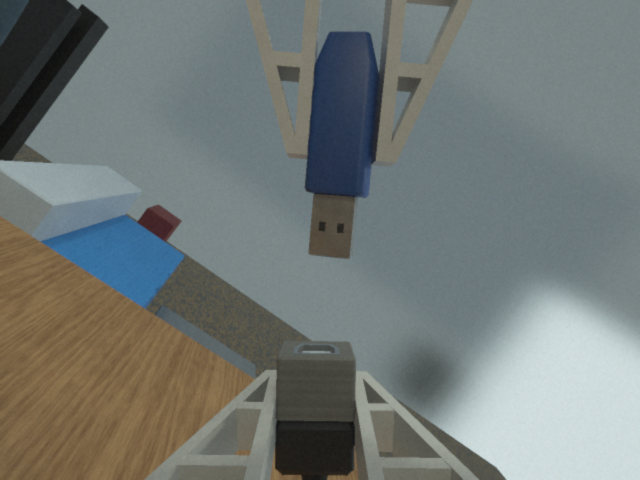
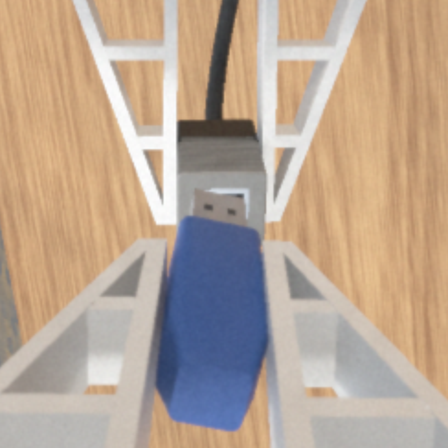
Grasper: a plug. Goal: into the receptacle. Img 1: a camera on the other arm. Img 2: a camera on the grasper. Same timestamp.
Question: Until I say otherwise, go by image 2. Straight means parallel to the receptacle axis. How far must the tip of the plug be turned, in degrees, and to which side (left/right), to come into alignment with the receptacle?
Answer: 3 degrees, left
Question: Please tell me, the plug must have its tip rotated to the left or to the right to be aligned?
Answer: To the left.
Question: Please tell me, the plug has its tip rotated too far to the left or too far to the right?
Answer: Too far to the right.
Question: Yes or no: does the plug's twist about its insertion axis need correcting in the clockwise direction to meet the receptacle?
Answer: No
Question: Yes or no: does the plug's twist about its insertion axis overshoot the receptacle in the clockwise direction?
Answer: Yes
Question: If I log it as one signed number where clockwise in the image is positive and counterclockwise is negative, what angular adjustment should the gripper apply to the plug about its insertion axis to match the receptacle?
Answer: -12°
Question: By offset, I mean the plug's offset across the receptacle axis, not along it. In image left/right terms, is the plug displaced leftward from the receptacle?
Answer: Yes
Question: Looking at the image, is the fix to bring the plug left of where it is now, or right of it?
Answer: The fix is to bring it right.
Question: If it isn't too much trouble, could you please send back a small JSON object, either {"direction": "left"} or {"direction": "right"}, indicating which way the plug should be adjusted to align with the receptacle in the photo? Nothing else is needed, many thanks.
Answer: {"direction": "right"}
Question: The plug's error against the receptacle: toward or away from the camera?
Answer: Toward
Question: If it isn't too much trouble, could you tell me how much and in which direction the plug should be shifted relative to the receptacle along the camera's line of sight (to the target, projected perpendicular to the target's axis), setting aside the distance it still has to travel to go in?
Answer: 12.7 mm away from the camera
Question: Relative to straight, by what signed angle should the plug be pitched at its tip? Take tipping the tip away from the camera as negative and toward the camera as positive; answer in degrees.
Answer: +5°
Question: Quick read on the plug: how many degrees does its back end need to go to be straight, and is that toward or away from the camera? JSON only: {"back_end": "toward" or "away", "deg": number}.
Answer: {"back_end": "away", "deg": 5}
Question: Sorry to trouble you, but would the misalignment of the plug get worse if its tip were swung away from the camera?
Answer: Yes
